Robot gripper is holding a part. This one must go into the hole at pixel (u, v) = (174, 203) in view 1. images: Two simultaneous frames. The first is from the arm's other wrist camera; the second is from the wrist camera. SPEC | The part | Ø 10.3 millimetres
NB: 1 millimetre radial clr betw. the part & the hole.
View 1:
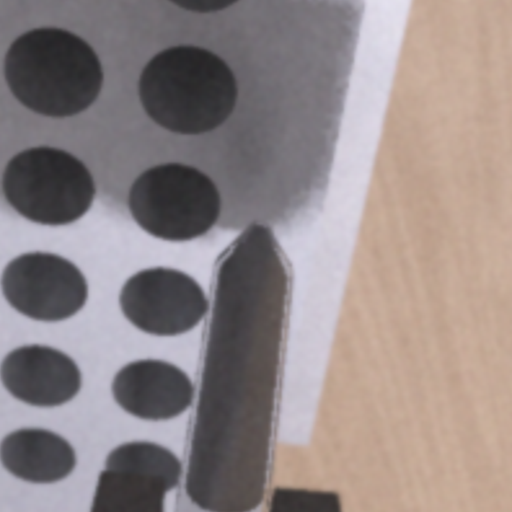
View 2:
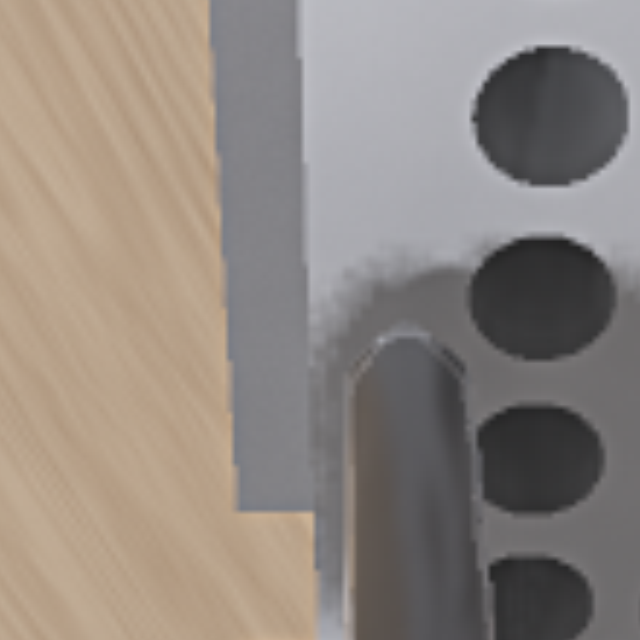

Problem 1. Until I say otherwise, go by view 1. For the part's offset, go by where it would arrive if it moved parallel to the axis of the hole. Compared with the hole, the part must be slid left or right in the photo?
Left

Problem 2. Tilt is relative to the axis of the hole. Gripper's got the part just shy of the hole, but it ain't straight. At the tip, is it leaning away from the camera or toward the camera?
Toward

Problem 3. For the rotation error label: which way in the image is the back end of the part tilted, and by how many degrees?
Left, 2.5°

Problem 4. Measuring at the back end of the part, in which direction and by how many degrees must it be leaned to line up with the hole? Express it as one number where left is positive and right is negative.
-2.5°

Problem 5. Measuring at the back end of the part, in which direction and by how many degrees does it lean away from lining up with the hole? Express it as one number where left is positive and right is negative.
+2.5°
